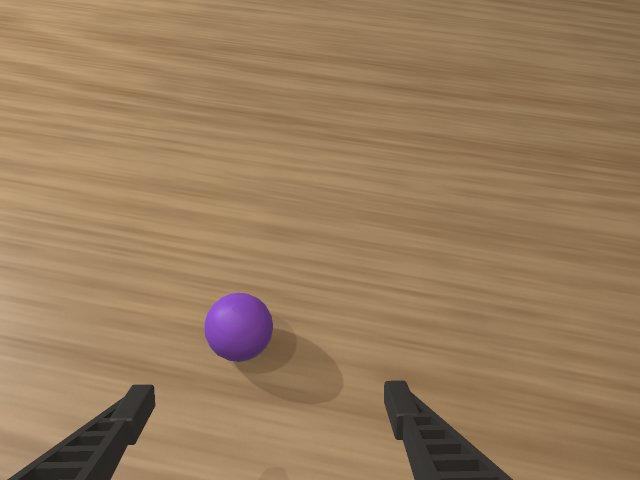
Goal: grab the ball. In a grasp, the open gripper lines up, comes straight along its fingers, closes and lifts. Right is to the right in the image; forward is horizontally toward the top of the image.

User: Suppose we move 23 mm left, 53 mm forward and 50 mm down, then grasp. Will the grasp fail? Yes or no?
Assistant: No

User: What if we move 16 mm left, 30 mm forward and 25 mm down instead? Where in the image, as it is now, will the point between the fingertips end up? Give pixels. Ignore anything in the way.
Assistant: (235, 343)

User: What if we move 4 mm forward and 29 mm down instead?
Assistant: (274, 414)
